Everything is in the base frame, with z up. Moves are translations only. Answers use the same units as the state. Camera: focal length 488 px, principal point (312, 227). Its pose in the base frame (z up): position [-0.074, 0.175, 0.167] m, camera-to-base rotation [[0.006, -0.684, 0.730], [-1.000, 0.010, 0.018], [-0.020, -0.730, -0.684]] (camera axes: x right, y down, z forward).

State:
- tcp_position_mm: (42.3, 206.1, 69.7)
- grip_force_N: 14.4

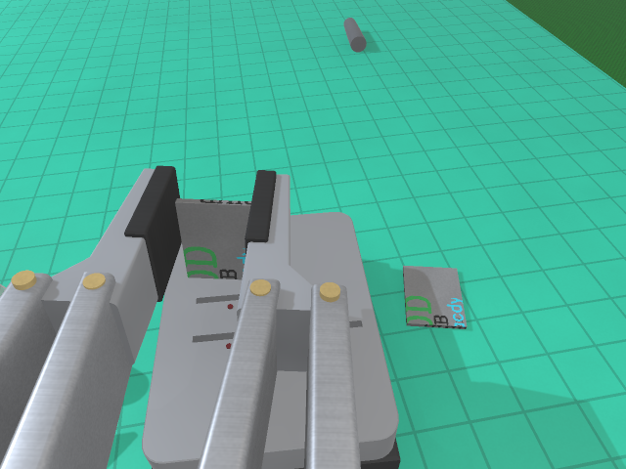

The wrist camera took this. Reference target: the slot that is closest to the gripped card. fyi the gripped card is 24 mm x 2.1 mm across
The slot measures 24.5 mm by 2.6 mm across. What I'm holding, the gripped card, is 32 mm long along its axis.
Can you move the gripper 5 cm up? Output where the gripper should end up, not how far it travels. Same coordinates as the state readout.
(42.3, 206.1, 119.7)

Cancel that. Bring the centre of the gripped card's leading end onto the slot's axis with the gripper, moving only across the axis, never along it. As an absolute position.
(43.2, 205.5, 69.7)
